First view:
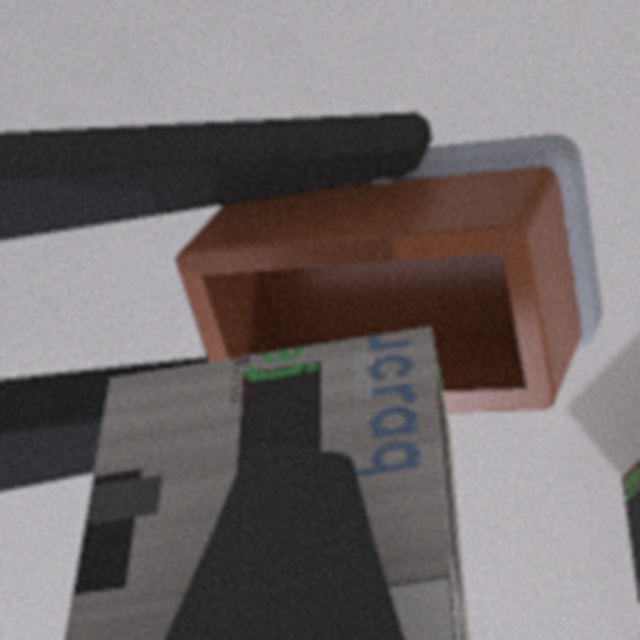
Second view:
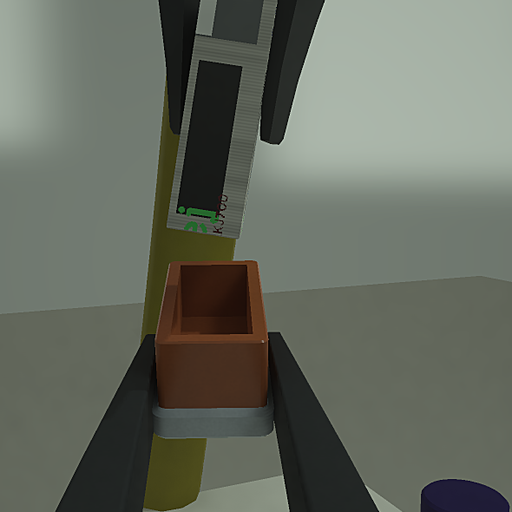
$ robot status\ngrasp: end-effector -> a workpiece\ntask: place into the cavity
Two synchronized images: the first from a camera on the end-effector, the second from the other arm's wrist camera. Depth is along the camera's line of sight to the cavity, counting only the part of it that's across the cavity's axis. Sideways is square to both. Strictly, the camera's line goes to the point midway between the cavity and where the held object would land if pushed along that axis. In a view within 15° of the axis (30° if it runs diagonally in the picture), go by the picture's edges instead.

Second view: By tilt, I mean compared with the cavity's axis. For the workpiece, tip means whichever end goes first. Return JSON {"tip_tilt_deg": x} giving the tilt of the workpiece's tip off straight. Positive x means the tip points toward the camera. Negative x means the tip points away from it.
{"tip_tilt_deg": 17}
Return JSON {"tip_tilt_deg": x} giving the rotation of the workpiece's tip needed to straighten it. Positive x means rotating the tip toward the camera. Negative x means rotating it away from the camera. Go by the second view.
{"tip_tilt_deg": -17}
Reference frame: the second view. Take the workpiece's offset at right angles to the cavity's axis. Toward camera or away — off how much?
3 mm toward the camera.
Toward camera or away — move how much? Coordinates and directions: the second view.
3 mm away from the camera.
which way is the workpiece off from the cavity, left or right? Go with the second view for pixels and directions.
left
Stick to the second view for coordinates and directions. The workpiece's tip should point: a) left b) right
b
